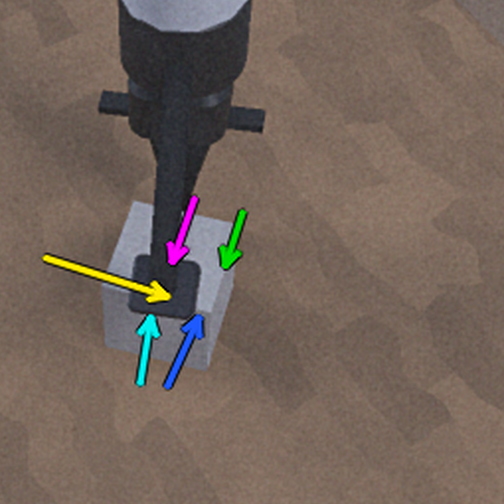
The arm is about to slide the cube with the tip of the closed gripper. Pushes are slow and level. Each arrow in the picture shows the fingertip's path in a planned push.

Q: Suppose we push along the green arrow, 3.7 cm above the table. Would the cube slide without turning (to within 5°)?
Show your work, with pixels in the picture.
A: The push goes from (242, 212) to (225, 265).
In the picture, it goes mostly down.
The center of mass is at (170, 287). Projected to the push's height, it's at (170, 280).
The push's line passes right of the center of mass.
Pushing down, right of the center of mass, turns it clockwise.
Answer: No.
